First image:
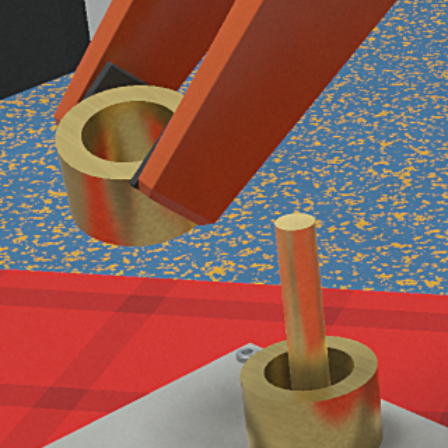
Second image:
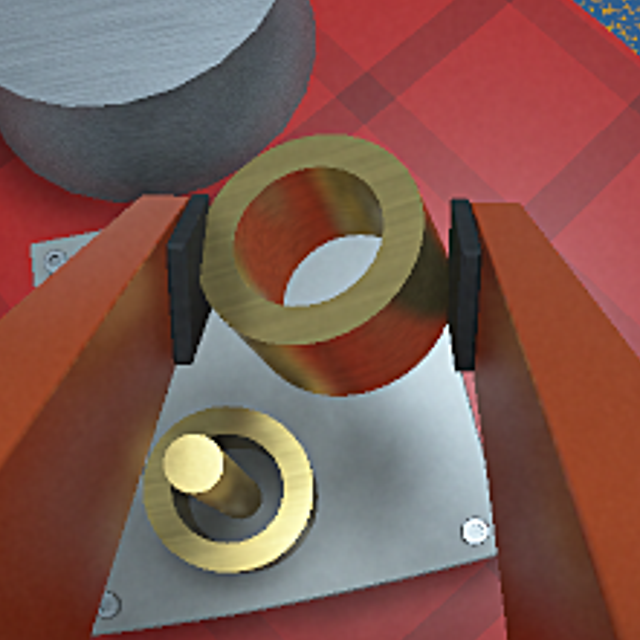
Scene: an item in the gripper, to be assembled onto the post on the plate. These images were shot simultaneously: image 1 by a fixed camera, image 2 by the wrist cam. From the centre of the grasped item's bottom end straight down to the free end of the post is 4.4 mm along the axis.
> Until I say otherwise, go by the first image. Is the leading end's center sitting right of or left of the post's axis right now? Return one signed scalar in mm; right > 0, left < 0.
-28.9
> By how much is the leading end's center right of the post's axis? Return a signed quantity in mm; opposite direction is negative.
-28.9
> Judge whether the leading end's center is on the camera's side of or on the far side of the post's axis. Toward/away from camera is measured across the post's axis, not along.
Far side
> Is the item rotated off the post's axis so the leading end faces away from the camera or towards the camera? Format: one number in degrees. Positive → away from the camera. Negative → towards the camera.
18
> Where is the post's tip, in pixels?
[294, 221]
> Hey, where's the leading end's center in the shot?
[143, 199]
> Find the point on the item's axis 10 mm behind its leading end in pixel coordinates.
[136, 161]
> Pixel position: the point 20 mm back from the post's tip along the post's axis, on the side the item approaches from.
[286, 130]
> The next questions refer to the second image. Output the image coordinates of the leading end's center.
[349, 296]
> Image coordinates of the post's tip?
[193, 463]
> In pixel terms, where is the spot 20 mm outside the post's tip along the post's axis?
[164, 441]
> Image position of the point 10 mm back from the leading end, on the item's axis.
[327, 263]
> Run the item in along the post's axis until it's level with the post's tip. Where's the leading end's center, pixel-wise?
[350, 306]
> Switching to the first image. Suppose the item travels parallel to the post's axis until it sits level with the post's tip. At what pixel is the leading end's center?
[146, 218]
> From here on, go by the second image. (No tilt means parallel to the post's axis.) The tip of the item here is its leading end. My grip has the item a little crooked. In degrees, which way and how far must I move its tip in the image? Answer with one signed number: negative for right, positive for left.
16°
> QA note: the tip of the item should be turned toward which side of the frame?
Left
